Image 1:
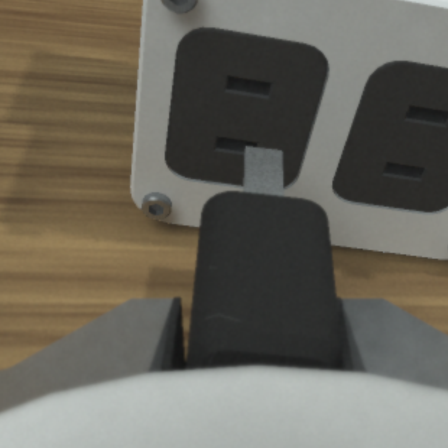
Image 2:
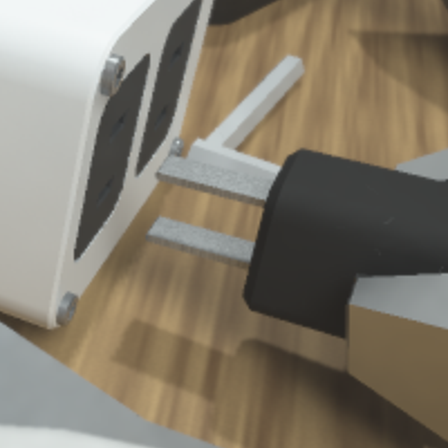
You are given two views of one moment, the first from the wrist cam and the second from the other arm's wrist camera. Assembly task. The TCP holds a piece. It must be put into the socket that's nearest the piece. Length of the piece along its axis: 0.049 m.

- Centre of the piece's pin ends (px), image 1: x=258, y=180
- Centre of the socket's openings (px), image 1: x=242, y=118
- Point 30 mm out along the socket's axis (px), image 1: x=240, y=235
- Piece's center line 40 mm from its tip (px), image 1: x=257, y=353
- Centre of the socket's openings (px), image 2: x=112, y=159
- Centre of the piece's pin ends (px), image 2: x=156, y=198
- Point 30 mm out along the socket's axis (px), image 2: x=291, y=214
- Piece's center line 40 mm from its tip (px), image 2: x=401, y=264
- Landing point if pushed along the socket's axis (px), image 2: x=112, y=184
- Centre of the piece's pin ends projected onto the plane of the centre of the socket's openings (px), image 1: x=258, y=153
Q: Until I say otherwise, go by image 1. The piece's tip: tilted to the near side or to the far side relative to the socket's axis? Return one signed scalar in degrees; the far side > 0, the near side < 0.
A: 3.3
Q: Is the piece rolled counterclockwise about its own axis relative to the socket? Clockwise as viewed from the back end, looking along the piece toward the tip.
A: Yes
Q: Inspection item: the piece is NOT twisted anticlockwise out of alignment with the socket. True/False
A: False
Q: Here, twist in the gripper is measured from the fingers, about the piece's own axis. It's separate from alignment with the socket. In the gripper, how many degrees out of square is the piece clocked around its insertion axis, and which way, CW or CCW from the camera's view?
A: 7.8° CW
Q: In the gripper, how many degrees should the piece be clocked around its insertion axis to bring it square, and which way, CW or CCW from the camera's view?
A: 7.8° CCW
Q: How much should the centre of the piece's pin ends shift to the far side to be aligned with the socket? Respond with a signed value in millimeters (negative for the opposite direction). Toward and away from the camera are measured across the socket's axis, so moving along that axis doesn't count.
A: -7.7
